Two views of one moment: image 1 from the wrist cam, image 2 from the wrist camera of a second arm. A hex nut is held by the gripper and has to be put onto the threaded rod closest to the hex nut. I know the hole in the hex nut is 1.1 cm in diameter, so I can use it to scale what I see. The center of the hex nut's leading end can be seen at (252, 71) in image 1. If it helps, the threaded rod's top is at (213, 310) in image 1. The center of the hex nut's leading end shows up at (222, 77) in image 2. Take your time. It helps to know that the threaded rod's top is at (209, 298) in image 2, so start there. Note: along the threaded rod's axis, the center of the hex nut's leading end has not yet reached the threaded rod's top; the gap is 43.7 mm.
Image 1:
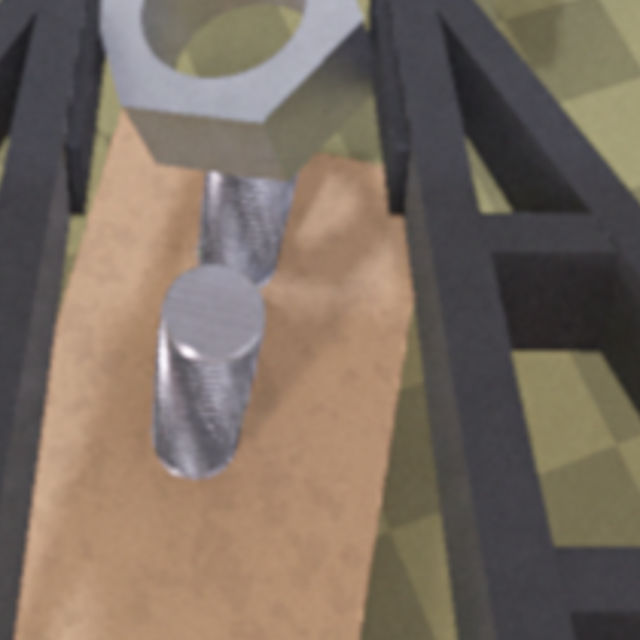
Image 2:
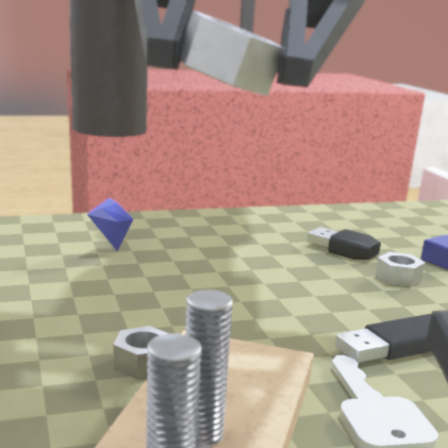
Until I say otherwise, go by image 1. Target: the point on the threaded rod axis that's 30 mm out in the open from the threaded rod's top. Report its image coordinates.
(237, 153)
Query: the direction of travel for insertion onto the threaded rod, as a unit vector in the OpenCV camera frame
[-0.08, 0.57, 0.82]
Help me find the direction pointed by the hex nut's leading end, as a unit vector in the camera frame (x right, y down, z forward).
[0.22, 0.55, 0.81]
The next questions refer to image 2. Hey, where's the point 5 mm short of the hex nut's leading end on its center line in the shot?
(232, 49)
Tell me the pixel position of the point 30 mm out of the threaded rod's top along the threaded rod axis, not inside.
(217, 154)
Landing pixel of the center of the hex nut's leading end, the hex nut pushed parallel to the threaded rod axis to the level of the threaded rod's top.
(210, 296)
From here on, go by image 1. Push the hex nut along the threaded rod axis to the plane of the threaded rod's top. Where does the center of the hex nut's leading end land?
(213, 322)
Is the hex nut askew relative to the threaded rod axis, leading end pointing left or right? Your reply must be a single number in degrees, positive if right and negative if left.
17
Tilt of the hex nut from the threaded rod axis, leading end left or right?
right
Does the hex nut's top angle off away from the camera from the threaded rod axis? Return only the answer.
no
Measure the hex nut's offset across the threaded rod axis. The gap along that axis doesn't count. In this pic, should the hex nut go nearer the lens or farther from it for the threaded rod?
Farther
